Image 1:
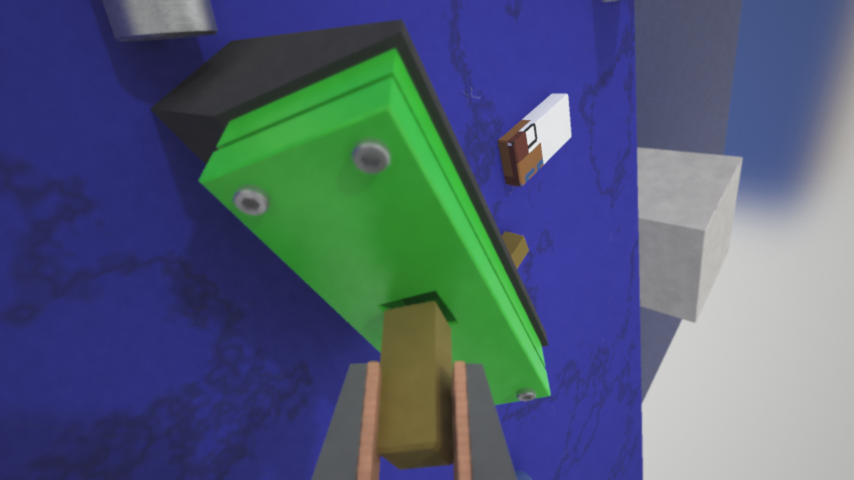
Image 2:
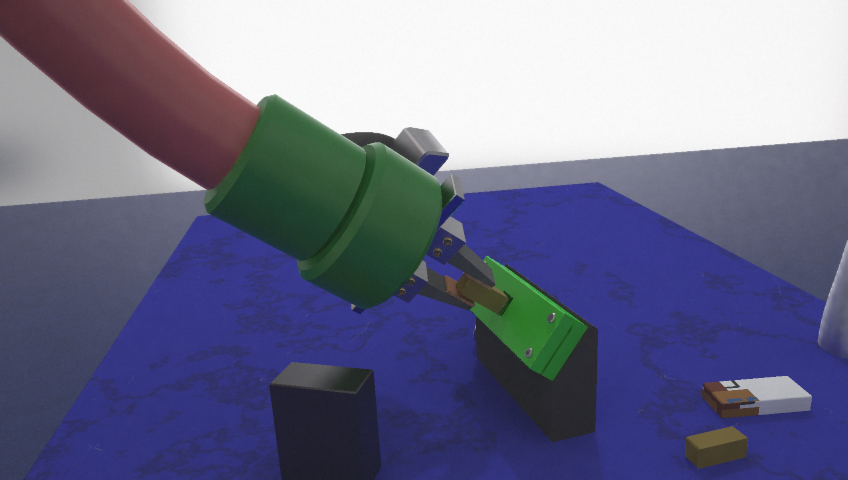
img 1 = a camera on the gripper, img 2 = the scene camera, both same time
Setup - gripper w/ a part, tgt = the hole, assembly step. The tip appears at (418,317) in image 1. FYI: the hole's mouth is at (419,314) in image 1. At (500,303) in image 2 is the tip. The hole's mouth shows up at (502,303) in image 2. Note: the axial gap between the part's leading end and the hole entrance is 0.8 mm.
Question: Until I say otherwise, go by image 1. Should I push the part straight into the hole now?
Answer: No. Turn the part 5° counterclockwise, as seen from its tail end. Then guide it straight in.
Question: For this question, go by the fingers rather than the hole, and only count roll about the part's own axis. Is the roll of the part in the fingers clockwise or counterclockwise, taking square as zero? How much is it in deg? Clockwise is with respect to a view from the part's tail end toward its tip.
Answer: 19° counterclockwise
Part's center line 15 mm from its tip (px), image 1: (416,389)
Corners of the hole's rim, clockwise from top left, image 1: (380,306), (434,292), (456,322), (405,334)
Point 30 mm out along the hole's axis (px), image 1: (416,476)
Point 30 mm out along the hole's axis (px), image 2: (459,279)
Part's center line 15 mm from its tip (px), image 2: (479,291)
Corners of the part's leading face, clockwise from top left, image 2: (502,292), (508,299), (499,313), (493,306)
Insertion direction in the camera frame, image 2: [0.79, 0.46, 0.40]
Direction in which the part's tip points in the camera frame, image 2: [0.79, 0.46, 0.40]
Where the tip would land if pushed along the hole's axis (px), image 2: (502,303)
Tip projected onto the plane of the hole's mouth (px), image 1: (418,313)
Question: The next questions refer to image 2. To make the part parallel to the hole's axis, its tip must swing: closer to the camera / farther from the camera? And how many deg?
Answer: 0°
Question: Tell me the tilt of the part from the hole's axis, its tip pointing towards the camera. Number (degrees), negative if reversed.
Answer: 0
